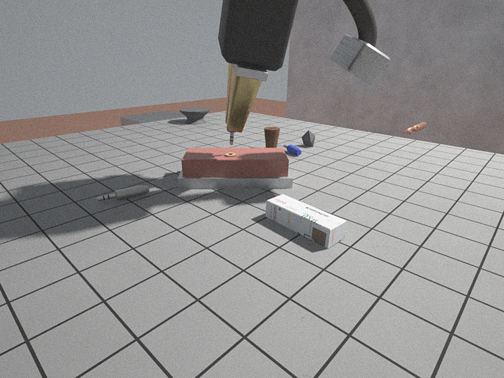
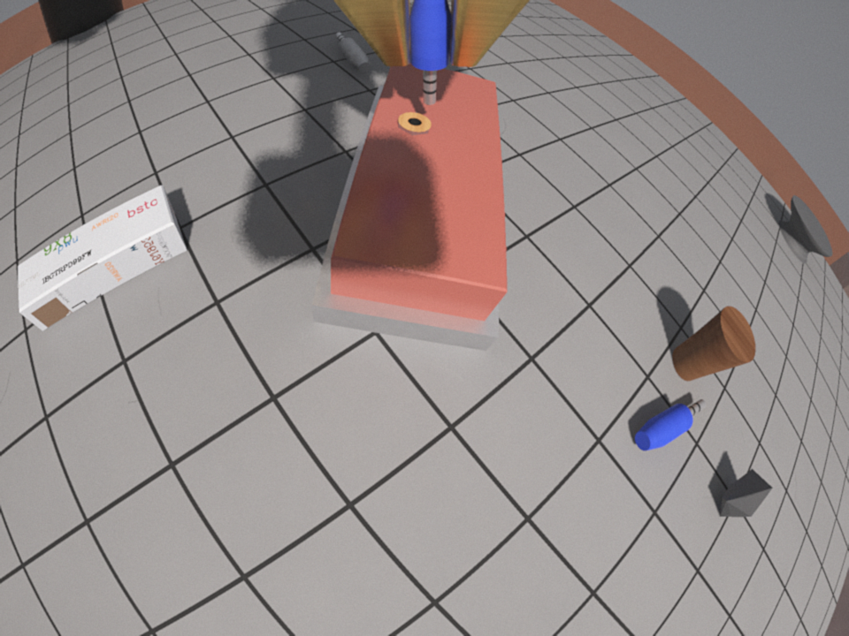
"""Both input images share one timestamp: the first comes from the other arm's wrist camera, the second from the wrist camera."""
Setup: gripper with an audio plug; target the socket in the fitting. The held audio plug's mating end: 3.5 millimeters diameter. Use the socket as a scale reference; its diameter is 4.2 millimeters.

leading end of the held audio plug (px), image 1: (231, 144)
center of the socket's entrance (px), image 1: (230, 154)
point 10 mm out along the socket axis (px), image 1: (230, 143)
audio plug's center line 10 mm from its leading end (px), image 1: (232, 134)
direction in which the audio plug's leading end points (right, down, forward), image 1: [-0.09, 0.82, 0.56]
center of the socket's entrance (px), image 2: (414, 121)
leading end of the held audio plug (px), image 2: (429, 102)
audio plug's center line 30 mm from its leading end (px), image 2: (430, 6)
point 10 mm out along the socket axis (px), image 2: (421, 94)
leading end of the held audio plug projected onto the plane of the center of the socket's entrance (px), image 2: (423, 125)
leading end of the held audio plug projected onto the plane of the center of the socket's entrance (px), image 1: (231, 153)
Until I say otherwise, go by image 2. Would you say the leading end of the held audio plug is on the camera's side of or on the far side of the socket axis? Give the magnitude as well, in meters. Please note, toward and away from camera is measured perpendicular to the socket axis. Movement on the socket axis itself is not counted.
camera's side, 0.0007 m
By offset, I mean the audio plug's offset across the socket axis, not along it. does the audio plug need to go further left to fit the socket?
yes
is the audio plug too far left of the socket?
no
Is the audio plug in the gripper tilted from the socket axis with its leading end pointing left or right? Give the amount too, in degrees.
right, 11°
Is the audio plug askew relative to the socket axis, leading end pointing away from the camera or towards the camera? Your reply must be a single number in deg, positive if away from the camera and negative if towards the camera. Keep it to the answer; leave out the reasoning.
5
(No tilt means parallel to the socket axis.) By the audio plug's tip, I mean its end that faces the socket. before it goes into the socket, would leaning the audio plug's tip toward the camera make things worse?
no
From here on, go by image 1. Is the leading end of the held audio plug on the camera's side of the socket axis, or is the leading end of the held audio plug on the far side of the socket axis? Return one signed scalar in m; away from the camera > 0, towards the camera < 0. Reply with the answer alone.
0.0027
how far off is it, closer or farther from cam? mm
farther, 2.7 mm
